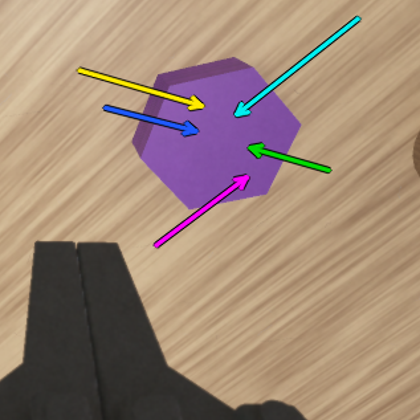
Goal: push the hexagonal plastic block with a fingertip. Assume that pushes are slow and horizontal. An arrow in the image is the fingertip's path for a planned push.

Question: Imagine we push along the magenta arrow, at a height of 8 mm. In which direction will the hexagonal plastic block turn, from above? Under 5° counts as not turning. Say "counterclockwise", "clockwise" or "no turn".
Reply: counterclockwise
